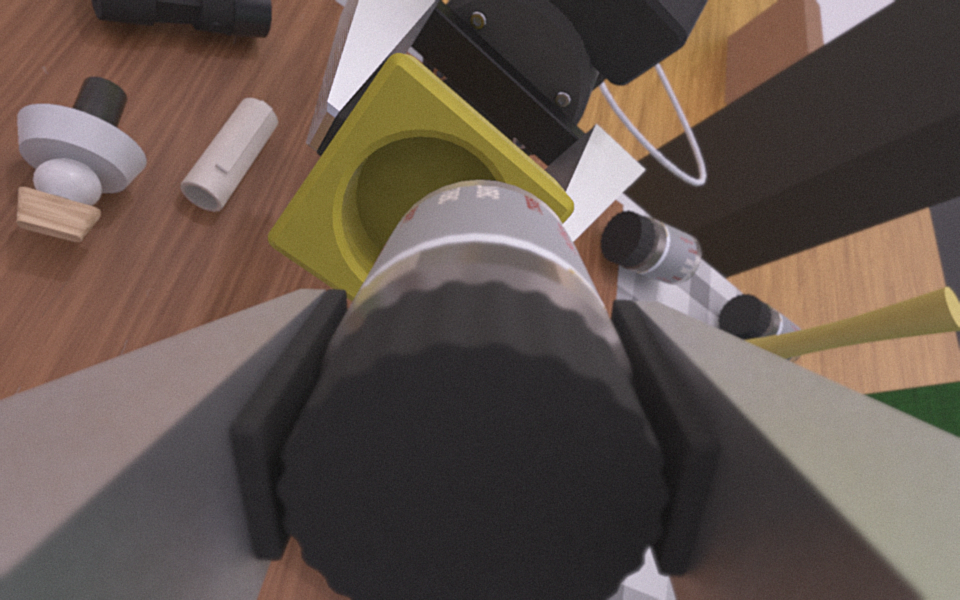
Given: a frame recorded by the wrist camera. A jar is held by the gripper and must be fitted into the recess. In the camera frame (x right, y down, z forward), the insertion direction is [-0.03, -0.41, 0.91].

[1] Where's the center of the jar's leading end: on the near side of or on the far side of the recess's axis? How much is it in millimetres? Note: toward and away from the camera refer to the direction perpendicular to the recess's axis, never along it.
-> 0.3 mm to the far side
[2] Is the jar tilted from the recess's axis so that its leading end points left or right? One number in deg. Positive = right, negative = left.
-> 3.1
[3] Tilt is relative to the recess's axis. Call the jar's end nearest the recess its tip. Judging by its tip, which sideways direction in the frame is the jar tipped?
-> Right
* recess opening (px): x=424, y=224
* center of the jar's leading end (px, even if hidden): x=480, y=272
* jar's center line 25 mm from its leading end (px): x=478, y=337
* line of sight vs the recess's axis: 16.0°
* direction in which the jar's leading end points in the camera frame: [0.02, -0.41, 0.91]
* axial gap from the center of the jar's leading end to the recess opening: 28.8 mm
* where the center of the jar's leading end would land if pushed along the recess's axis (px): x=475, y=228
